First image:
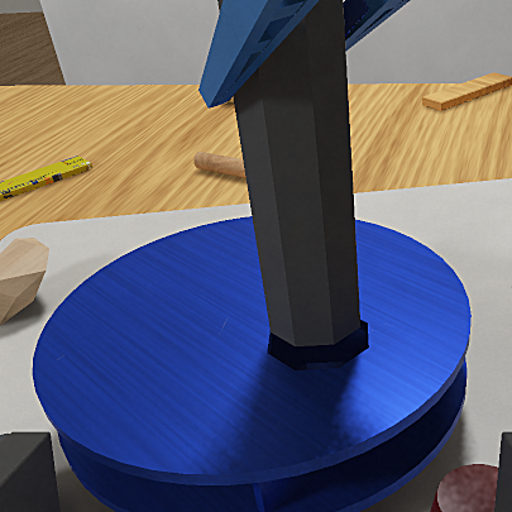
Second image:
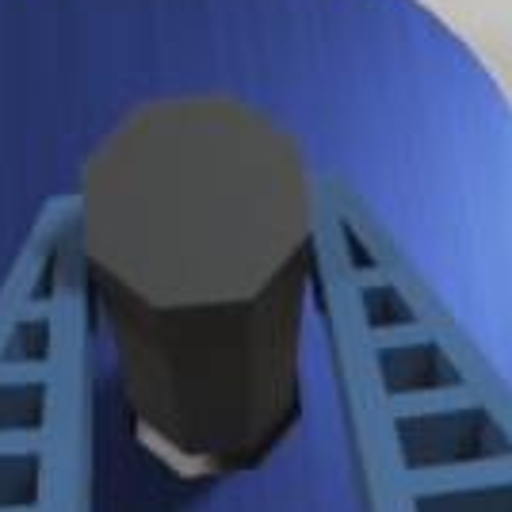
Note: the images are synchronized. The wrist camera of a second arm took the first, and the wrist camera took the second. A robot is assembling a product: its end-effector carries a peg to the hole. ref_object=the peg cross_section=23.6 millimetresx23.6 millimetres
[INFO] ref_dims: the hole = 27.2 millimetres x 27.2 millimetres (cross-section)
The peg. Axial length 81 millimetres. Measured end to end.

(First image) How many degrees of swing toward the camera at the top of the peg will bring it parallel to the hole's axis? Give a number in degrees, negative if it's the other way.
0
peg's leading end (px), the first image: (315, 318)
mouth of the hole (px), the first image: (318, 337)
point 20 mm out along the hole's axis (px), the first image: (311, 274)
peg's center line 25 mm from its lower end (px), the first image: (306, 234)
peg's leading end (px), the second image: (211, 380)
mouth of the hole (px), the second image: (212, 390)
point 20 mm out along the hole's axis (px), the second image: (209, 359)
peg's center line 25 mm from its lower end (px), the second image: (208, 338)
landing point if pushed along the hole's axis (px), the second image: (212, 389)
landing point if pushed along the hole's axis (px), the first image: (317, 337)
